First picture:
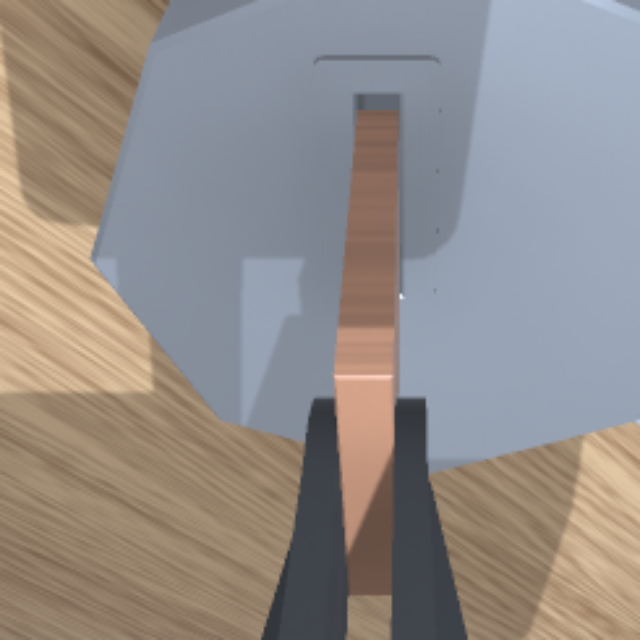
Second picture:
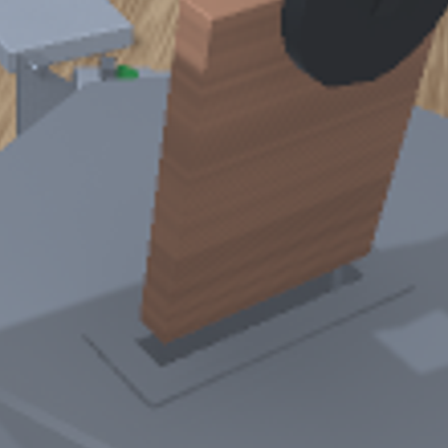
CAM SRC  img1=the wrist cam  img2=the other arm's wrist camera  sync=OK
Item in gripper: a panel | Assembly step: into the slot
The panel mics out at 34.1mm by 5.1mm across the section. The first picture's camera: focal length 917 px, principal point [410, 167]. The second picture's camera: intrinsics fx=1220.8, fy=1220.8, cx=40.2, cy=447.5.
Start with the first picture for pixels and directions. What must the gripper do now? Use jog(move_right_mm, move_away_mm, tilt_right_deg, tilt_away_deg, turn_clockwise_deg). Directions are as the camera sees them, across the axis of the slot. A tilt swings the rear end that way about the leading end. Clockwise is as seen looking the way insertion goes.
jog(-0.1, 0.0, 0, 0, 0)
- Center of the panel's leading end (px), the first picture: [380, 217]
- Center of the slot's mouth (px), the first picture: [380, 204]
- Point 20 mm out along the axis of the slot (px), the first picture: [375, 307]
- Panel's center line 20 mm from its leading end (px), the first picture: [375, 324]
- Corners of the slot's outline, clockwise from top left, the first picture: [356, 96], [399, 96], [400, 296], [364, 296]
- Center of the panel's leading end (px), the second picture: [257, 287]
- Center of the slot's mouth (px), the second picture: [254, 304]
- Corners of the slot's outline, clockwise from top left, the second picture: [135, 338], [339, 250], [365, 273], [161, 364]
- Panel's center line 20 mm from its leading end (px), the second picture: [286, 157]
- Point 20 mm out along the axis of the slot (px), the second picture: [282, 178]
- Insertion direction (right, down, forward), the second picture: [-0.04, 0.66, 0.75]
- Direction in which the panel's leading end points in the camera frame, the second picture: [-0.03, 0.66, 0.75]
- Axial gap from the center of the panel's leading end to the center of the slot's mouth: 3 mm
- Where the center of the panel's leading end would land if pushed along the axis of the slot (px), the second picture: [254, 304]
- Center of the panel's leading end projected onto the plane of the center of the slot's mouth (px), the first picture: [380, 204]
